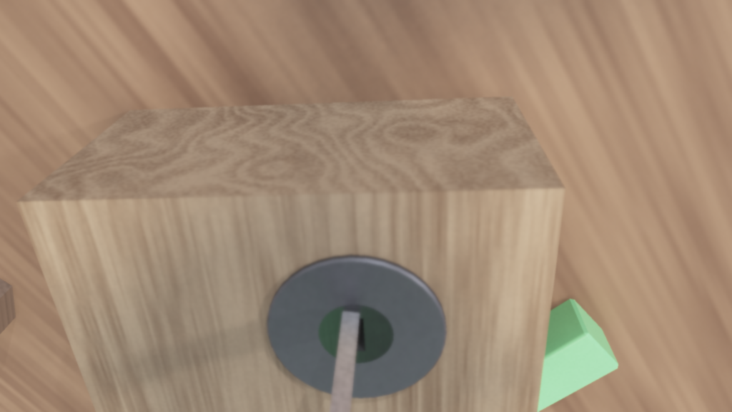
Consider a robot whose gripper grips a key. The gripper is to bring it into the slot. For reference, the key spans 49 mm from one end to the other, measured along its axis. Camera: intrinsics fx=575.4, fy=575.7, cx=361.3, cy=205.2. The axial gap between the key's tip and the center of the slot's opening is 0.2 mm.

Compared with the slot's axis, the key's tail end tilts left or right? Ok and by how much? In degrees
left, 0.2°
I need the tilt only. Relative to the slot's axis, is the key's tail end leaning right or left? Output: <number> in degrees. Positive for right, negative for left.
-0.2
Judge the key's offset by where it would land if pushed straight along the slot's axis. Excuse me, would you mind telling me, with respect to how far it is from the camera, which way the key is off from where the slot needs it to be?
Too near the camera
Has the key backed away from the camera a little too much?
No
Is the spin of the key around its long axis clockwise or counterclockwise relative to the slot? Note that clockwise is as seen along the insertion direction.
clockwise
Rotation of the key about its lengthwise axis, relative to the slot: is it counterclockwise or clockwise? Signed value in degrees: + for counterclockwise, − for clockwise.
-8.8
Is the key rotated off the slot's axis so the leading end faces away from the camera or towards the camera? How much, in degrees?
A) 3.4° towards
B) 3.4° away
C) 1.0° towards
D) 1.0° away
A
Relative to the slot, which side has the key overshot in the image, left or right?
Left
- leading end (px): (350, 316)
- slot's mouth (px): (355, 334)
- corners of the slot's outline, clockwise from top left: (346, 318), (363, 317), (365, 350), (348, 350)
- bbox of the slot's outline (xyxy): [346, 317, 365, 350]
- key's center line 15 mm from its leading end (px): (342, 386)
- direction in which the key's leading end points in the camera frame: [0.06, -0.52, 0.85]
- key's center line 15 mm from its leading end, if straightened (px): (343, 382)
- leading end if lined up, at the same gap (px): (355, 335)
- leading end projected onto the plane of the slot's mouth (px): (350, 315)
